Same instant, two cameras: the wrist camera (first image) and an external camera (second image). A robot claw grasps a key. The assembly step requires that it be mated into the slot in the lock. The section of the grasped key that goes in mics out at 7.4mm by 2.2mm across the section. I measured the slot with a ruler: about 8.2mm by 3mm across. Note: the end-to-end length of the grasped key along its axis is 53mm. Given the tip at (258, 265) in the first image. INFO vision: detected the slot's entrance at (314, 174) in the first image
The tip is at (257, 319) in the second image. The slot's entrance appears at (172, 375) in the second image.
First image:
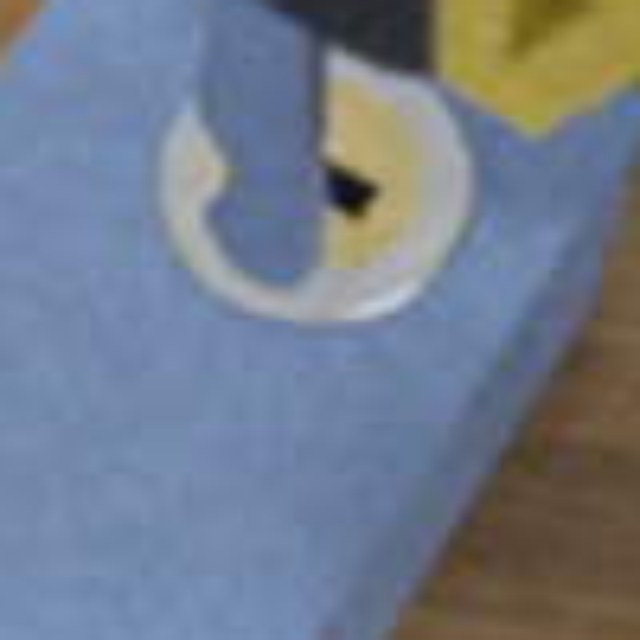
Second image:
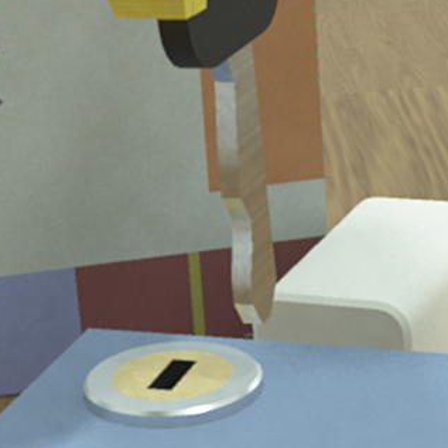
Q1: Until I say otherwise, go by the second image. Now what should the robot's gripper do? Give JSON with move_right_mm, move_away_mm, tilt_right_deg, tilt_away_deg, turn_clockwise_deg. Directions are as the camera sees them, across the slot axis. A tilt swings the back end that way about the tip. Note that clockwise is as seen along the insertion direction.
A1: {"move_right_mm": -9.6, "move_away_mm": 1.7, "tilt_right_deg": 2, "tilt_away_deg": 1, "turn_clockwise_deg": -4}
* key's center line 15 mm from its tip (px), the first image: (256, 131)
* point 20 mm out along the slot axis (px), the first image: (323, 2)
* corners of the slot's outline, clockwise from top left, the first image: (271, 125), (384, 187), (359, 224), (245, 161)
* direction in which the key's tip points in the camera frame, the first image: [0.04, 0.44, 0.90]
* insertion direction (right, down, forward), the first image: [0.03, 0.40, 0.92]
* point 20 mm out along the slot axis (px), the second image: (157, 200)
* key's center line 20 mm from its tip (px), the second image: (237, 140)
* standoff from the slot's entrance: 6.4 mm
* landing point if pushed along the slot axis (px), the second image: (260, 374)
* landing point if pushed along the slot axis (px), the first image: (258, 310)
